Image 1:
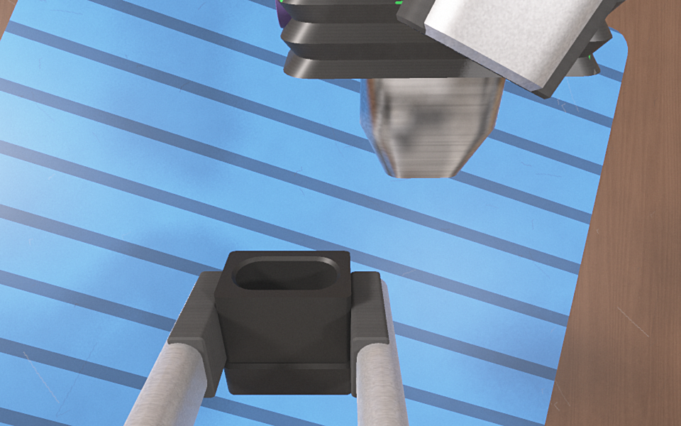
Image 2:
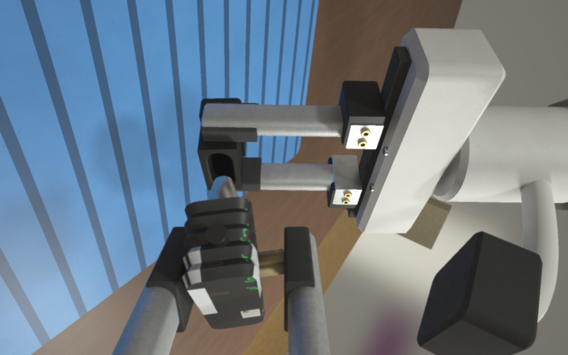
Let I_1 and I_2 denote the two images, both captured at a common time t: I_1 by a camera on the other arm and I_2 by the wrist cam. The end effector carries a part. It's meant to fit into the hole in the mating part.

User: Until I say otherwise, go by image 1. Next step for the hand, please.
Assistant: Tilt the part's tail end 5.2° away from the camera, pivoting on its tip. Move the part 34.4 mm left and 7.3 mm away from the camera. Then guide it straight in.

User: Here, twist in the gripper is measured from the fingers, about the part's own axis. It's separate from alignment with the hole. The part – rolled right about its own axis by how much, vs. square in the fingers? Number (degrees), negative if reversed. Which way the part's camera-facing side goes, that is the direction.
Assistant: 0.0

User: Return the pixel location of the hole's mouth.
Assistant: (286, 272)

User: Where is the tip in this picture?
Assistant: (421, 169)

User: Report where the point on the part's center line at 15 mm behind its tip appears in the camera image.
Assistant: (428, 107)

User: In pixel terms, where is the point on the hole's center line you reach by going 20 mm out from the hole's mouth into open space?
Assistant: (281, 213)

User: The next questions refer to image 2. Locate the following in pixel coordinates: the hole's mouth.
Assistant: (221, 171)

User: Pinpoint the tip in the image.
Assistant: (224, 187)

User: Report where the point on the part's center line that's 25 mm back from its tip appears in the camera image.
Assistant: (227, 239)

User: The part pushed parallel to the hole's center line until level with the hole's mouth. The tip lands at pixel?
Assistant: (228, 128)

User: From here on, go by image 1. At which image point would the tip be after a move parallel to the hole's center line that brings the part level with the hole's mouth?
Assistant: (408, 290)
